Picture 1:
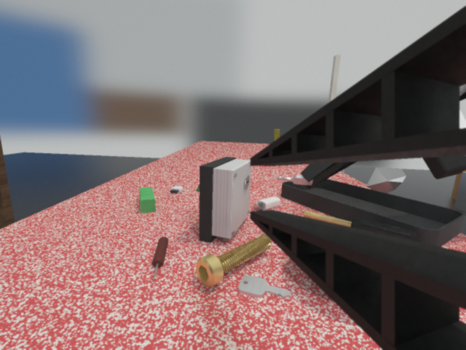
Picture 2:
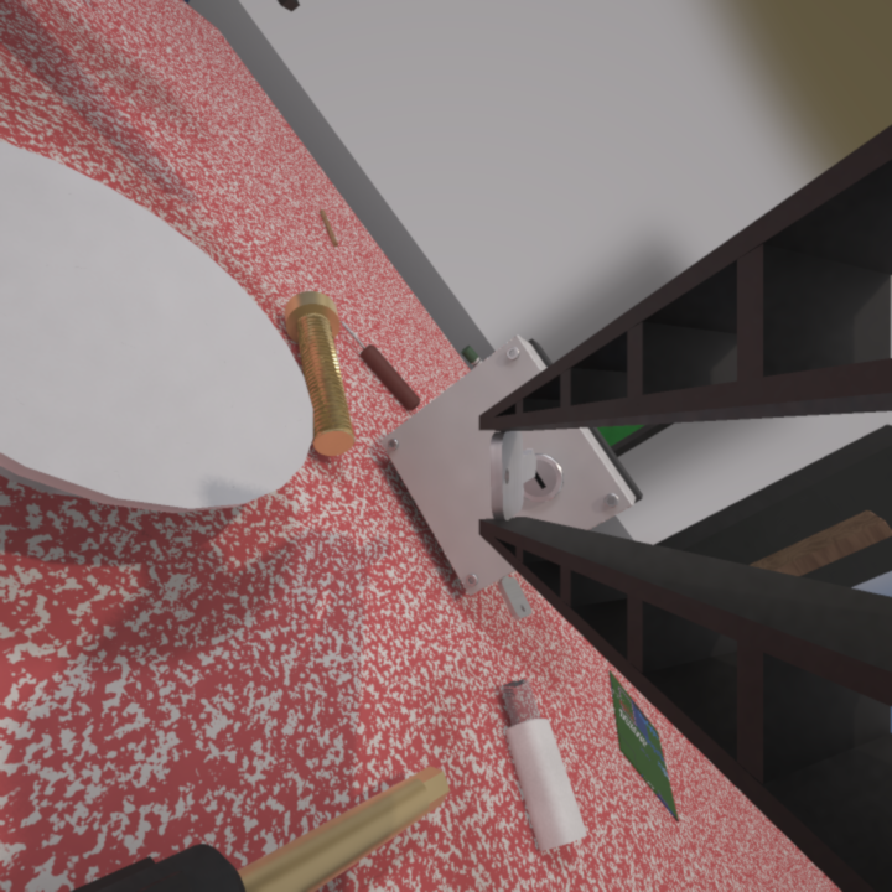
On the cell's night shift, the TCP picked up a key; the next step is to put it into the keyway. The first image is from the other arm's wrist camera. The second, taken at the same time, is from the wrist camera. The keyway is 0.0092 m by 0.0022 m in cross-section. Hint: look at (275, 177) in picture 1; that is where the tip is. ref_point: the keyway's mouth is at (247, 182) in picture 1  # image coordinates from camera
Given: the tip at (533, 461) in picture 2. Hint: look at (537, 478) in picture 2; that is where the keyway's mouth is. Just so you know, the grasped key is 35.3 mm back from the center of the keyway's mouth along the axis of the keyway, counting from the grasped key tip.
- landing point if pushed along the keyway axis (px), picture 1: (247, 174)
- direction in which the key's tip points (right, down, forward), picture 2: [0.38, -0.07, 0.92]

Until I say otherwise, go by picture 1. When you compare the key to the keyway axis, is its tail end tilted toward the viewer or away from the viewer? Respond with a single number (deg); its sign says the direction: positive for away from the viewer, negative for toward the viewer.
2

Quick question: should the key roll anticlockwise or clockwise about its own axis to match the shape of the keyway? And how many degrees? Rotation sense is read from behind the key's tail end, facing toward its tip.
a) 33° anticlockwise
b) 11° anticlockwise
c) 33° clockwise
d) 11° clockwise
a
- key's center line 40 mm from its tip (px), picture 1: (310, 181)

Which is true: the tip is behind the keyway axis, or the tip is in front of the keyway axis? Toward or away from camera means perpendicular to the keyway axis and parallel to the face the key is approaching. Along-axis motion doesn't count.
in front

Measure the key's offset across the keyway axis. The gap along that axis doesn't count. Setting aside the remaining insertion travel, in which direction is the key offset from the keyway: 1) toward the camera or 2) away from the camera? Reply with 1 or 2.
1
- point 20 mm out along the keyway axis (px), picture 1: (263, 184)

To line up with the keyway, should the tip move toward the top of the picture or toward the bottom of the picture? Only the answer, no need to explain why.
down

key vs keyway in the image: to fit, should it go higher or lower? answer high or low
low
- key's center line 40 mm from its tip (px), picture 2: (499, 477)
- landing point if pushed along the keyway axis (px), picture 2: (554, 456)
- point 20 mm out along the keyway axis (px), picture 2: (525, 483)
